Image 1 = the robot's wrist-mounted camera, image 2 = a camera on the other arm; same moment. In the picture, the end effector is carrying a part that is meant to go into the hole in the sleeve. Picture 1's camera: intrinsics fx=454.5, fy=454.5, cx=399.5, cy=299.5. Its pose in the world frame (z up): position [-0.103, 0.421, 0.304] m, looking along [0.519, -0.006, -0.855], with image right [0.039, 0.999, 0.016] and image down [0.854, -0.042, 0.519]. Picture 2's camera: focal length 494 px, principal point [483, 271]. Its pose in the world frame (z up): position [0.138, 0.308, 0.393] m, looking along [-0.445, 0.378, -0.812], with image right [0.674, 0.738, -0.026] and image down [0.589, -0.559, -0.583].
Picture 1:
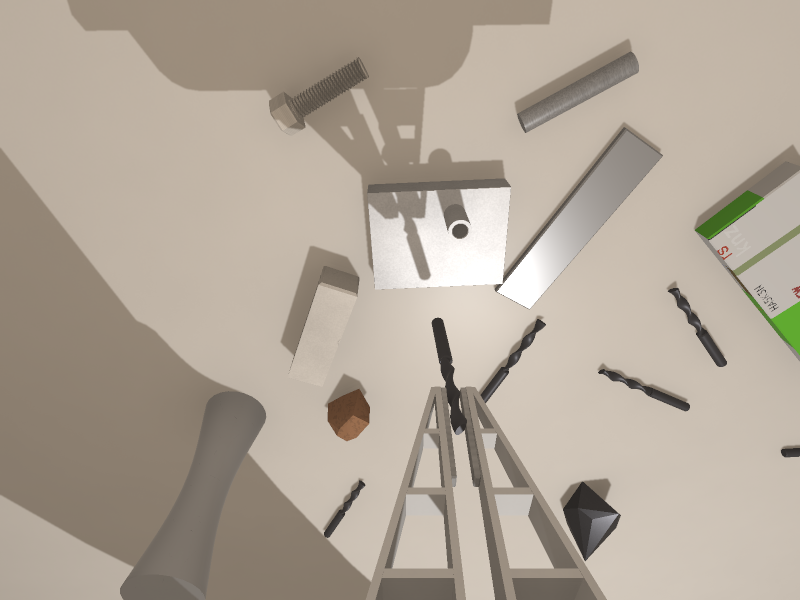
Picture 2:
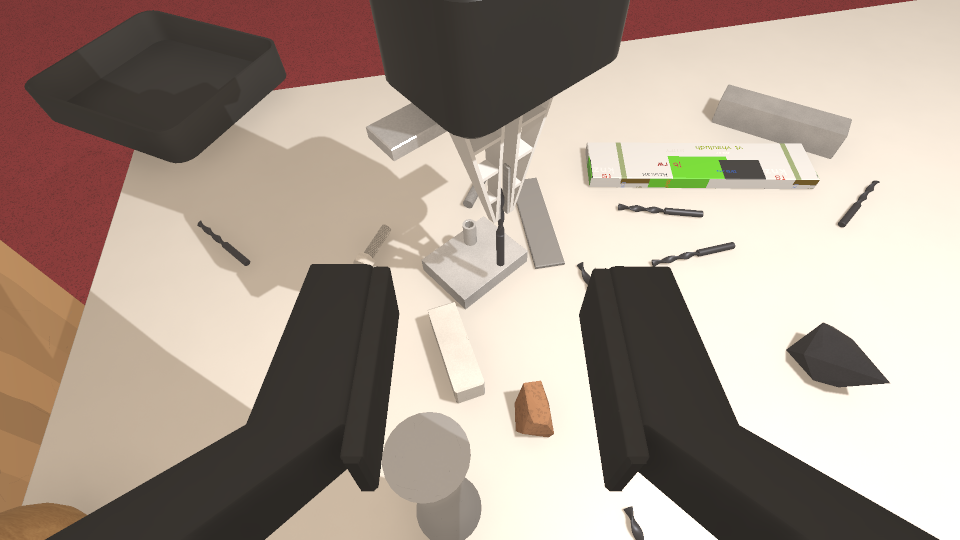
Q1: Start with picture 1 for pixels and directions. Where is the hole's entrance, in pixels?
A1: [460, 231]

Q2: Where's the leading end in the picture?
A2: [437, 322]

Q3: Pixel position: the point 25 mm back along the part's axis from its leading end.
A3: [445, 357]

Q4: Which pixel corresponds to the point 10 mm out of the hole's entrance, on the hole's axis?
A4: [463, 242]

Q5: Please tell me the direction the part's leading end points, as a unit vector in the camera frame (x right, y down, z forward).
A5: [-0.04, -0.48, 0.87]

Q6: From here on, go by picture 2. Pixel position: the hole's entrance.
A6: [469, 224]

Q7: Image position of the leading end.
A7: [500, 263]

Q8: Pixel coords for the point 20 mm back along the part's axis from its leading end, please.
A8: [500, 242]

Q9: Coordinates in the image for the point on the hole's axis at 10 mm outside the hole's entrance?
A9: [468, 214]

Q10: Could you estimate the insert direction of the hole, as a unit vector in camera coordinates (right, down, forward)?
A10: [0.03, 0.58, 0.81]

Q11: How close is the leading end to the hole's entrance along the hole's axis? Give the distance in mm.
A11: 2.4 mm

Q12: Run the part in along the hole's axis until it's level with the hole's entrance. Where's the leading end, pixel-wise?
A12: [500, 265]

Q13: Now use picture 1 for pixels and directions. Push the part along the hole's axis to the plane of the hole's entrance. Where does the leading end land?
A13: [436, 319]

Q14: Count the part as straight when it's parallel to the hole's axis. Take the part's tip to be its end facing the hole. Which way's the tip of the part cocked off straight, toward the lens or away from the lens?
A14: Away

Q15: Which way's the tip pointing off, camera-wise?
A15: Away from the camera.

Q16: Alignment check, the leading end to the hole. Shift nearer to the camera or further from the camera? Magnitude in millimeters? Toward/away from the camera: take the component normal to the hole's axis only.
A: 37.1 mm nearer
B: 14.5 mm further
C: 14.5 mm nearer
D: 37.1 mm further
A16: A

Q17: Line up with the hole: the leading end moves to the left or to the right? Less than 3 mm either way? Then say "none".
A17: Right

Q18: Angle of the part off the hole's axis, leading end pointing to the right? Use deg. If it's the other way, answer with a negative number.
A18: -2

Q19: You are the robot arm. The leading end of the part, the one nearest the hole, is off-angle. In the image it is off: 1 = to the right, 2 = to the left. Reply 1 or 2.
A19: 2
